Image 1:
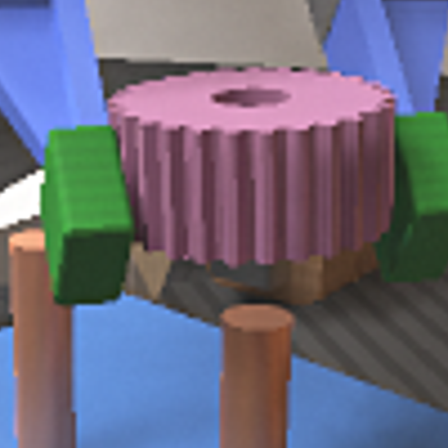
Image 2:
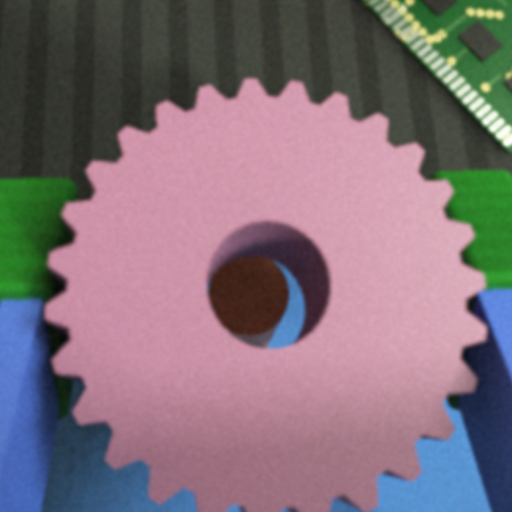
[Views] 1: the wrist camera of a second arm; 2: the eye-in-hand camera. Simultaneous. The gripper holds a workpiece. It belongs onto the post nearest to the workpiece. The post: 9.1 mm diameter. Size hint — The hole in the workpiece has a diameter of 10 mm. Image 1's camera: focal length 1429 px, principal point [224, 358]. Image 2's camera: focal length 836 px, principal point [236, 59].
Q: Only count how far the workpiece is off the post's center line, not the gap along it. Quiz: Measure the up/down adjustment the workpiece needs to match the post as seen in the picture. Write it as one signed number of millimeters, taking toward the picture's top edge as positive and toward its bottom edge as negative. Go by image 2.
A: +3 mm
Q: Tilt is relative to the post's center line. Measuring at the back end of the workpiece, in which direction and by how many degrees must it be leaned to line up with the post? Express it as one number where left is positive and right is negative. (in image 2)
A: +3°
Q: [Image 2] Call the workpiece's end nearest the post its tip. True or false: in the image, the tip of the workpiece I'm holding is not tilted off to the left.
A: False
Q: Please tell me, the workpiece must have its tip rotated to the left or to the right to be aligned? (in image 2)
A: To the right.
